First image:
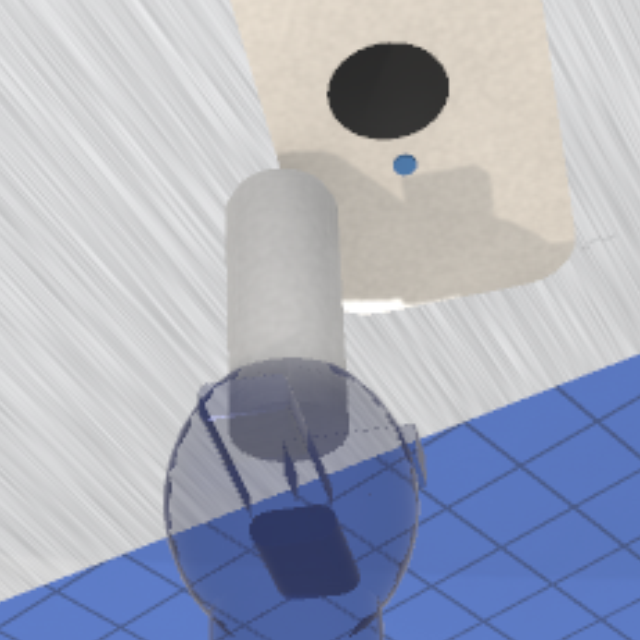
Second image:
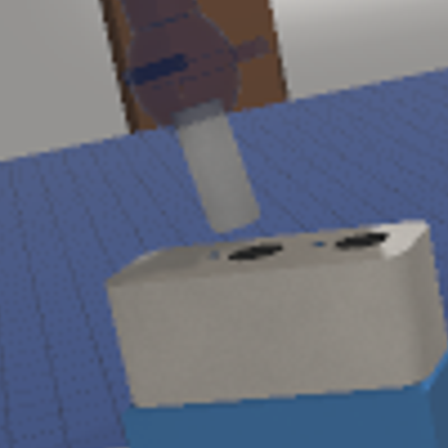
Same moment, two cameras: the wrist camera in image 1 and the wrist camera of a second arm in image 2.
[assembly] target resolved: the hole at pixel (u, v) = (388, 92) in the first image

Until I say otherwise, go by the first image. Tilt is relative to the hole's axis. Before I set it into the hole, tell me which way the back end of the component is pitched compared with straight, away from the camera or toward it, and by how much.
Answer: Away from the camera by 10°

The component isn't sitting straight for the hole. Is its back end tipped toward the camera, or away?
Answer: Away

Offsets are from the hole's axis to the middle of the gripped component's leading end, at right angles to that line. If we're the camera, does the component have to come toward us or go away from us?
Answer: toward us

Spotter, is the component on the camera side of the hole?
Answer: No

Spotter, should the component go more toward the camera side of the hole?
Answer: Yes

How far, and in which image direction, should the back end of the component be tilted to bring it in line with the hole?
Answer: 3° to the right

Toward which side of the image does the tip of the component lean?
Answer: Right

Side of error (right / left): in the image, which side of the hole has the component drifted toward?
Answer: Left

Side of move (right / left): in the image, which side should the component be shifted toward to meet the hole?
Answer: Right

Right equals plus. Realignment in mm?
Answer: 9.8 mm
